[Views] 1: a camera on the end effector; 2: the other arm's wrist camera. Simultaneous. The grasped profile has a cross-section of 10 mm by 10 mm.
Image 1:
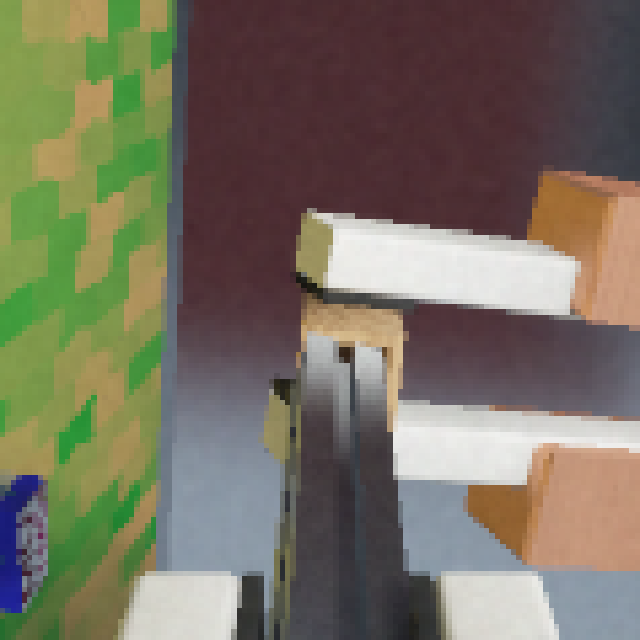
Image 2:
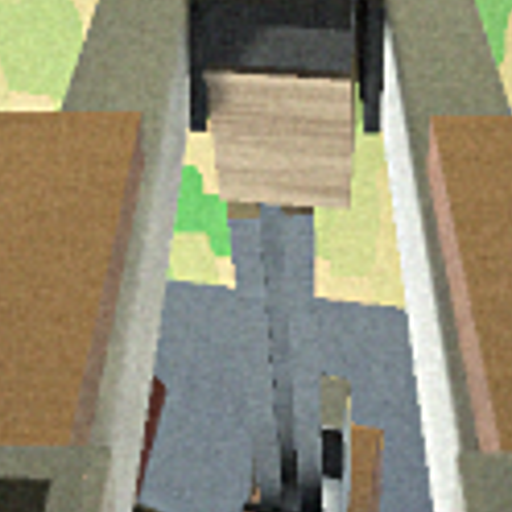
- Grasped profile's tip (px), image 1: [335, 376]
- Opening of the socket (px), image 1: [348, 380]
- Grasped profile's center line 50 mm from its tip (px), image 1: [335, 516]
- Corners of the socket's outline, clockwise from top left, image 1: [313, 340], [391, 347], [383, 420], [307, 413]
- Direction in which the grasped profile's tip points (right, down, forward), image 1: [0.00, -0.33, 0.94]
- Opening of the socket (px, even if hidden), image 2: [290, 150]
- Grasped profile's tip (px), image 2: [269, 180]
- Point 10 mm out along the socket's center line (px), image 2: [293, 203]
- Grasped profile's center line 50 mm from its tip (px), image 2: [283, 385]
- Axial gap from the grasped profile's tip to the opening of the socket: 9.0 mm
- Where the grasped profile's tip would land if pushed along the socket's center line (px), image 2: [265, 132]
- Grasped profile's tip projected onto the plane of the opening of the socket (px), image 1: [335, 357]
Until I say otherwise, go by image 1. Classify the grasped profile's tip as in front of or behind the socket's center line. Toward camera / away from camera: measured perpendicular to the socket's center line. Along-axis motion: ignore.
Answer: In front
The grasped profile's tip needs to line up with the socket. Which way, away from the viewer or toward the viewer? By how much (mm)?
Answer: Away, 3.3 mm
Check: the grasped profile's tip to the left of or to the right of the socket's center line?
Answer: Left
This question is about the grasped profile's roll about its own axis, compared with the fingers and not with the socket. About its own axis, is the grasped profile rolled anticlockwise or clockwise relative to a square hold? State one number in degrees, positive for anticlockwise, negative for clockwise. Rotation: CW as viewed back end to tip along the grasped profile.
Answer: -15
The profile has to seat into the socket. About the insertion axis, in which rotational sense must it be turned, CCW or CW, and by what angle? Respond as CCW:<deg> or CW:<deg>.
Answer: CCW:9
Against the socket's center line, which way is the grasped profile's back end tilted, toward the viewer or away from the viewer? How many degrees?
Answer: 0°
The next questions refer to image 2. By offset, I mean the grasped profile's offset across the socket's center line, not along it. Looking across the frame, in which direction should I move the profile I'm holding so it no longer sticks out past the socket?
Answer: To the right.
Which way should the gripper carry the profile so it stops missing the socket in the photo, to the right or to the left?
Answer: It should carry it to the right.
